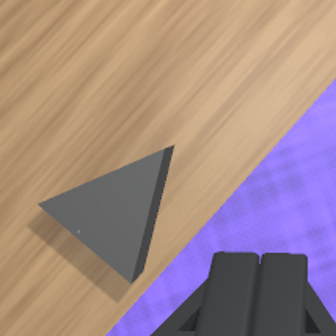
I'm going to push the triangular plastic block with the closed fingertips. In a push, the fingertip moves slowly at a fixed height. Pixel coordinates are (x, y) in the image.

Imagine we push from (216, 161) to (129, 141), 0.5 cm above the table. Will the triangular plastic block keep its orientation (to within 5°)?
No.
